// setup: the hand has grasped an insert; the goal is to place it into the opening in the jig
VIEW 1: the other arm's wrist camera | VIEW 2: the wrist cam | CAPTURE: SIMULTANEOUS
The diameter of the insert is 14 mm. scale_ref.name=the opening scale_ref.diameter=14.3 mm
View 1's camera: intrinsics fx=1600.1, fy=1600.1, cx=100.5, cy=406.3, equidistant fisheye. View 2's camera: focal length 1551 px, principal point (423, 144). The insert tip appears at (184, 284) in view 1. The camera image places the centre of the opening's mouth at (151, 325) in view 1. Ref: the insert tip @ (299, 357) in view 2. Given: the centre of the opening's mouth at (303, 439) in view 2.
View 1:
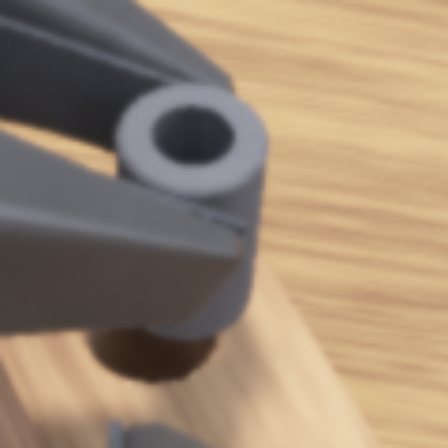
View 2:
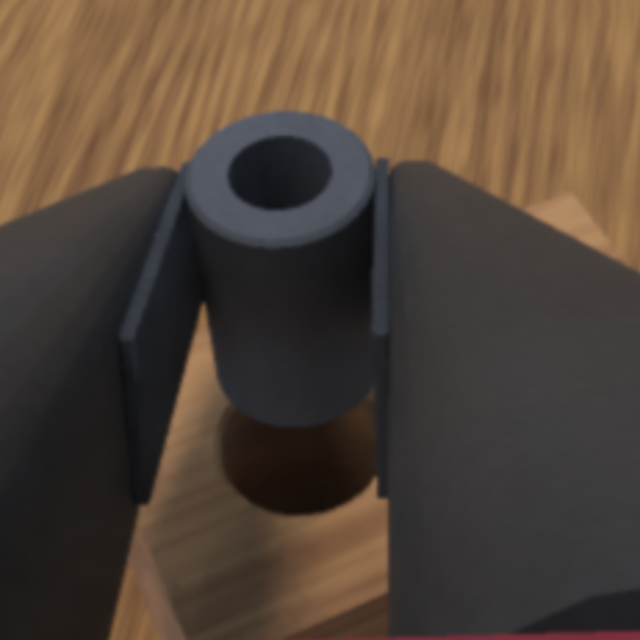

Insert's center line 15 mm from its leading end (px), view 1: (190, 187)
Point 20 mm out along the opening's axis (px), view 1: (154, 201)
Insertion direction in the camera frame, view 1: [0.01, 0.55, 0.83]
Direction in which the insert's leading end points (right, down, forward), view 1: [0.01, 0.55, 0.83]
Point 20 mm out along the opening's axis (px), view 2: (287, 289)
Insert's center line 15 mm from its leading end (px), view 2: (286, 237)
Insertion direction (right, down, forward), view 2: [0.01, 0.71, 0.71]
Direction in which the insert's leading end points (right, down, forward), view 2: [0.01, 0.71, 0.70]
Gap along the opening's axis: 7.2 mm
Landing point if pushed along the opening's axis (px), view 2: (304, 408)
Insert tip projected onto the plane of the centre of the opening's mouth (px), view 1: (182, 325)
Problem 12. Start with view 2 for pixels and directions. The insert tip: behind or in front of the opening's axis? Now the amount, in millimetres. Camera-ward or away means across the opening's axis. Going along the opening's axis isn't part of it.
3.2 mm behind
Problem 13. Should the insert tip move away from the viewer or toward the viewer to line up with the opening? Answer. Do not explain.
Toward
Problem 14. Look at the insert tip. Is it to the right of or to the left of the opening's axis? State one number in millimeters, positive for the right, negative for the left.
0.4
